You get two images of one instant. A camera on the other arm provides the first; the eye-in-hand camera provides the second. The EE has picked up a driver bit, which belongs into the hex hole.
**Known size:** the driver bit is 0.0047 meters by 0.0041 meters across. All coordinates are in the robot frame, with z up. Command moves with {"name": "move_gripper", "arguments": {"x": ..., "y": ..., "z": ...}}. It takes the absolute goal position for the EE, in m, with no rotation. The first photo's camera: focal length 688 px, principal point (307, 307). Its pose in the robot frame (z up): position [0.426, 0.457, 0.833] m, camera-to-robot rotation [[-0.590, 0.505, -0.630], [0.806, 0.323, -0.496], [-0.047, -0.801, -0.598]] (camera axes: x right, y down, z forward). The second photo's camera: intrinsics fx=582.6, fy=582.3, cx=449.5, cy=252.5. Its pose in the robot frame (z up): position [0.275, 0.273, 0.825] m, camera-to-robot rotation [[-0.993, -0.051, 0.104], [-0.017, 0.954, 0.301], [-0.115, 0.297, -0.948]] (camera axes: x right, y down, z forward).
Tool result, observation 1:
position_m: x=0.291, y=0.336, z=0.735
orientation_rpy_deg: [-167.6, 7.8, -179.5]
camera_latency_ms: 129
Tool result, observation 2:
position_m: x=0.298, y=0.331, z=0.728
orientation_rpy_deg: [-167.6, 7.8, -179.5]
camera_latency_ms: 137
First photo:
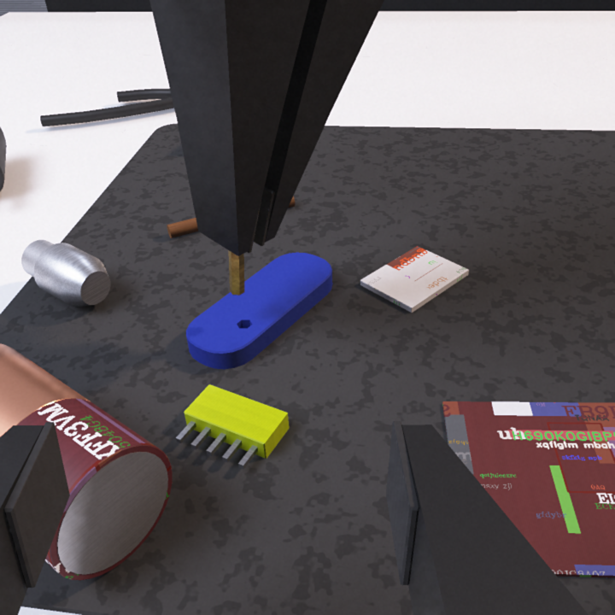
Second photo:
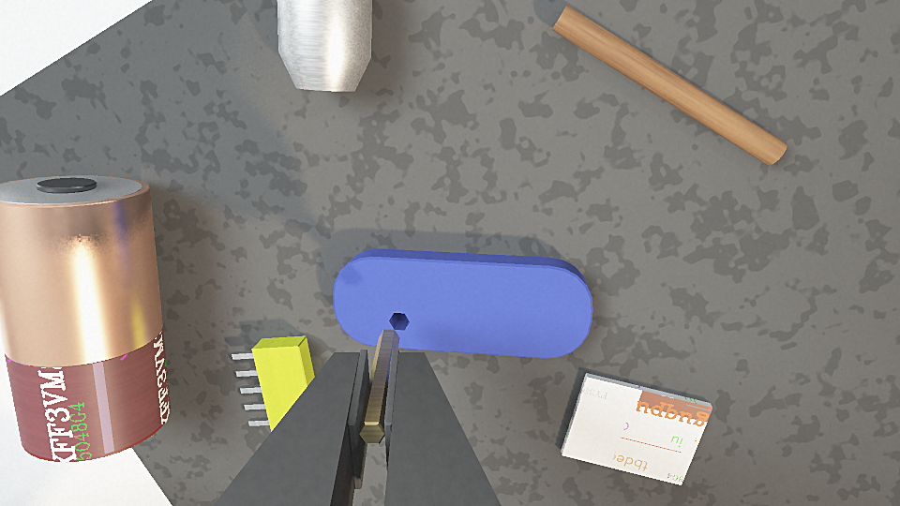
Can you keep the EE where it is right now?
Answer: {"name": "move_gripper", "arguments": {"x": 0.298, "y": 0.331, "z": 0.728}}
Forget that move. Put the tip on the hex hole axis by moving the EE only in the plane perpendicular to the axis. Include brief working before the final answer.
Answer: Now at x=0.298, y=0.331, z=0.728
Move by x=0.000, y=0.001, z=0.000
x: 0.298 + 0.000 = 0.298
y: 0.331 + 0.001 = 0.332
z: 0.728 + 0.000 = 0.728
Answer: {"name": "move_gripper", "arguments": {"x": 0.298, "y": 0.332, "z": 0.728}}
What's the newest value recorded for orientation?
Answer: [-167.6, 7.8, -179.5]
